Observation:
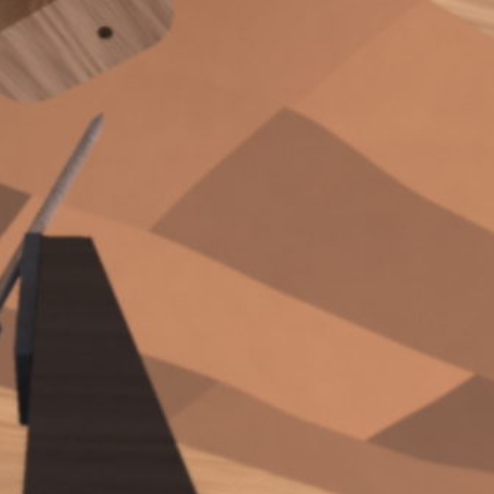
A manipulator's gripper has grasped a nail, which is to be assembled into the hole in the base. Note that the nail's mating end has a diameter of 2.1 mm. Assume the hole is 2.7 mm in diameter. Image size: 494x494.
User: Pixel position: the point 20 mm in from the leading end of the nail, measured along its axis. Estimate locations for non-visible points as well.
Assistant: (58, 192)
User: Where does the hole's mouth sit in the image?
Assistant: (104, 33)
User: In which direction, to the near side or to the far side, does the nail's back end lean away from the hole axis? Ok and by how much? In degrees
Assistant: near side, 6°
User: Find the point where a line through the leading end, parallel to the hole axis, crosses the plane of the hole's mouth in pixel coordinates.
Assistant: (102, 56)
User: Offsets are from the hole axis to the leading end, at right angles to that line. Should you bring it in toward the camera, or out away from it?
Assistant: In toward the camera
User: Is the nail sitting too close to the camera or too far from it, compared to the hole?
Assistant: Too far
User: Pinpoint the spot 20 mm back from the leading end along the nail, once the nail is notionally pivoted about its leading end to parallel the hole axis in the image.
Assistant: (104, 207)
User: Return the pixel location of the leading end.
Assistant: (102, 113)
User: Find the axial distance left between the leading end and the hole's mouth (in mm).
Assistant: 15 mm
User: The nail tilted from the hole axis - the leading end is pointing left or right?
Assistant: right
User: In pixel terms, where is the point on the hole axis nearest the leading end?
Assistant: (105, 89)
